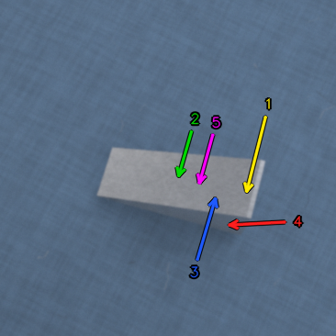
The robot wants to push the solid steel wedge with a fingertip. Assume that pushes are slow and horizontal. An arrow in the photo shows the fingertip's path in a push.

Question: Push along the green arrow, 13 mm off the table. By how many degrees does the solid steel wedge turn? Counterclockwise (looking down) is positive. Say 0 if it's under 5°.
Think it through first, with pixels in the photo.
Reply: The push goes from [191, 131] to [178, 175].
In the photo, it goes mostly down.
The center of mass is at [197, 189].
The push's line passes left of the center of mass.
Pushing down, left of the center of mass, turns it counterclockwise.
Answer: 24
